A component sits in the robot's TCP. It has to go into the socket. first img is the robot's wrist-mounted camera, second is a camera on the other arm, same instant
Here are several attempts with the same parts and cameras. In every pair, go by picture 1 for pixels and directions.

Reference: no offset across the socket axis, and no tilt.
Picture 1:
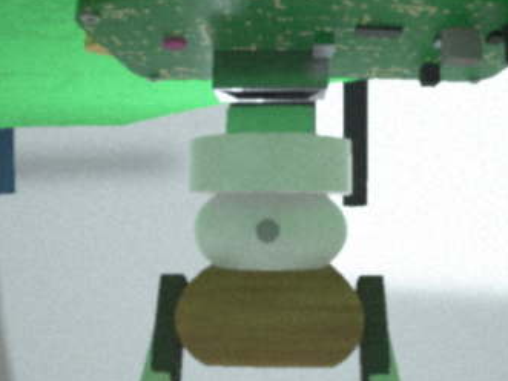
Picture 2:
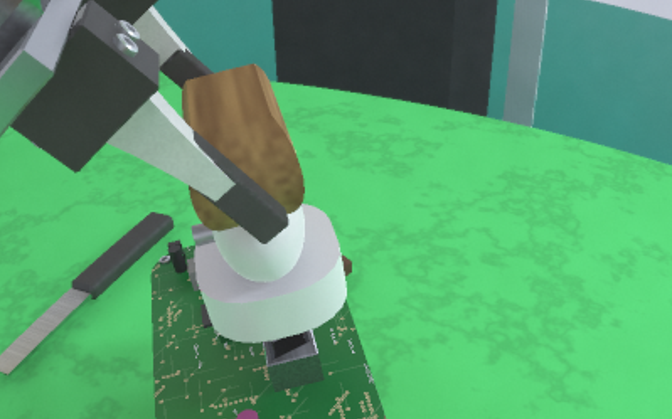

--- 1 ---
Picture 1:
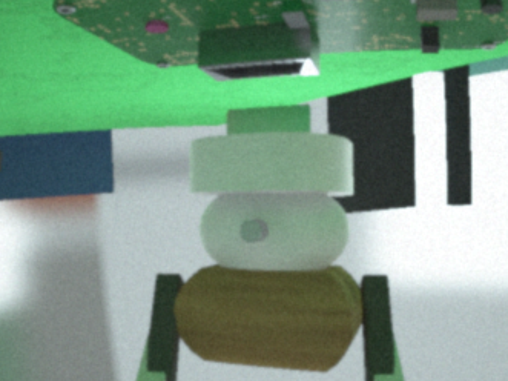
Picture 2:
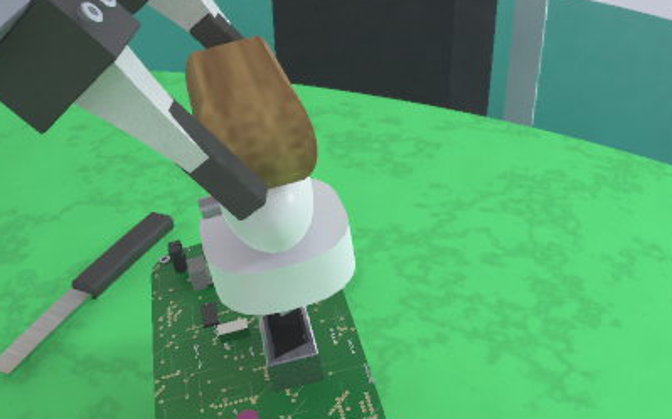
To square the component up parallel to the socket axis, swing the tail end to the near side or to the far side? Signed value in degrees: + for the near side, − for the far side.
0
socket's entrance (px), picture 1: (259, 70)
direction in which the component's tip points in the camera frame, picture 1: [0.00, -1.00, 0.01]
